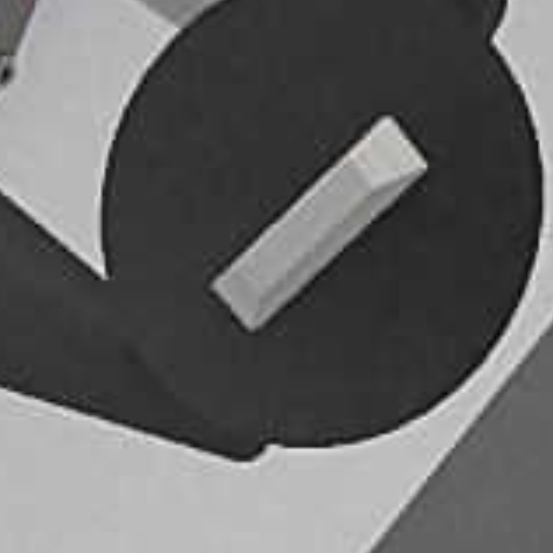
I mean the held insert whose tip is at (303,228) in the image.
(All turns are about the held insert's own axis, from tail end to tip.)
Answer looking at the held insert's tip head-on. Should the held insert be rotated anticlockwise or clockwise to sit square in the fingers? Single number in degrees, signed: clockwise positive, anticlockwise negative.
-16
